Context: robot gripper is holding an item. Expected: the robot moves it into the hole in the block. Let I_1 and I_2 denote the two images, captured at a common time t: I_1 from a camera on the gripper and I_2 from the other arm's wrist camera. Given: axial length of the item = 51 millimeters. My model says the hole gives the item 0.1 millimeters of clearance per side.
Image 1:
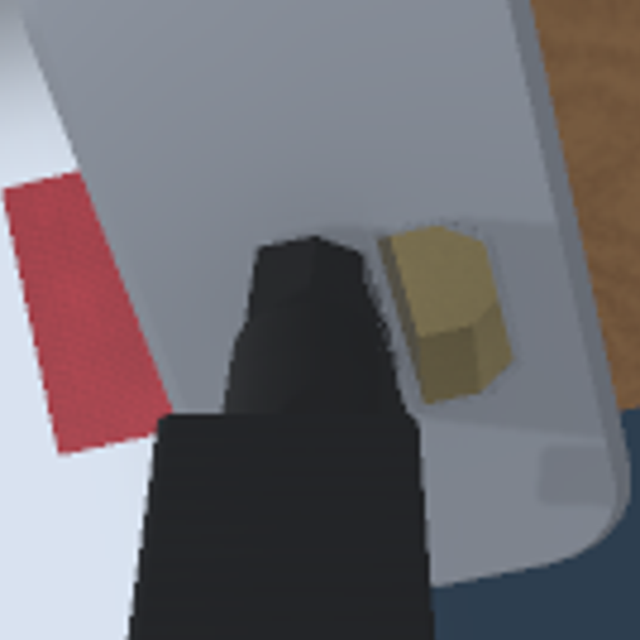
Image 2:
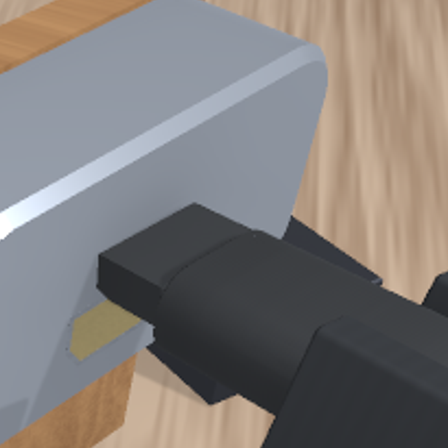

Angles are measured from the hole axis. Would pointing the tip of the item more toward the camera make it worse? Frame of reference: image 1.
Yes

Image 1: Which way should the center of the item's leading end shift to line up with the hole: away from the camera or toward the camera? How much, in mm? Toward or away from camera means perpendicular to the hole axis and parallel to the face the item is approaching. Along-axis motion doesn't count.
Away, 1.0 mm

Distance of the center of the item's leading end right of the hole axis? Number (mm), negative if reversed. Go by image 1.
-11.5

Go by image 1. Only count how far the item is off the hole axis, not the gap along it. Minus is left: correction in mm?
11.5 mm

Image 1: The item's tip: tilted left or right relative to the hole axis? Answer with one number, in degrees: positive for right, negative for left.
4
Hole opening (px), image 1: (449, 313)
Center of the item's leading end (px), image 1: (334, 318)
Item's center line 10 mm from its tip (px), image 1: (328, 383)
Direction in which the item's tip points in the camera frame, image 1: [0.06, -0.60, 0.79]
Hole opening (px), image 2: (114, 316)
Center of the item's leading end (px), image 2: (143, 254)
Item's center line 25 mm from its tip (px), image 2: (279, 326)
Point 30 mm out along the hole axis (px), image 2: (275, 413)
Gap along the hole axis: 1.1 mm
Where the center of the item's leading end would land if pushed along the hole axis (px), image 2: (137, 251)
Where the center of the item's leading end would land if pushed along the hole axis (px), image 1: (334, 312)

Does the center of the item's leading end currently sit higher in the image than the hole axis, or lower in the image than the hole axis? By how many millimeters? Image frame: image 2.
Higher, 10.3 mm

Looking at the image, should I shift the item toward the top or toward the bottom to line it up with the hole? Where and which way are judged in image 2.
Shift it toward the bottom of the image.
